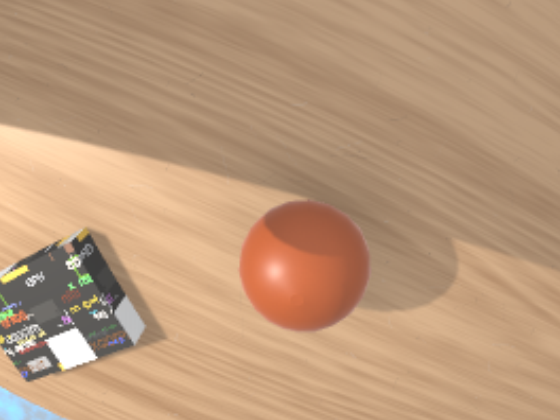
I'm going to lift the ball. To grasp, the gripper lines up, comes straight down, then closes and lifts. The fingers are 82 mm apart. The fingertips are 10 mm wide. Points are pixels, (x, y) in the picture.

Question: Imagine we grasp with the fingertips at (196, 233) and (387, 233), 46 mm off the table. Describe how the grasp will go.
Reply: It slips out as the fingers close.
